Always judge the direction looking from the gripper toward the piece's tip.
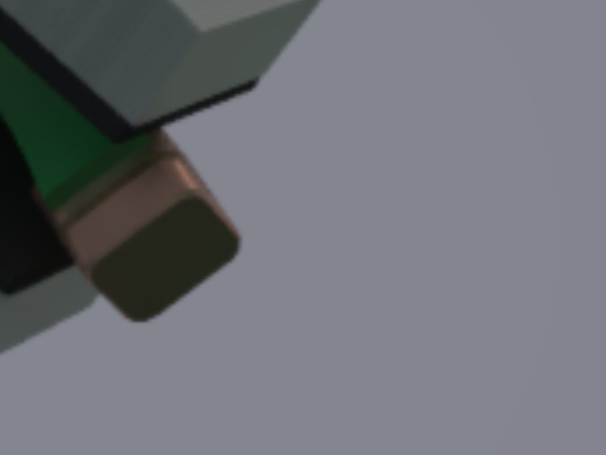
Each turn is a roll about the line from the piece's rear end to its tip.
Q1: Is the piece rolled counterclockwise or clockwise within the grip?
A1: Counterclockwise
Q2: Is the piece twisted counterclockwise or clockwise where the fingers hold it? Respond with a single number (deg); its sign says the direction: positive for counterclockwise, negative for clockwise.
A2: 26
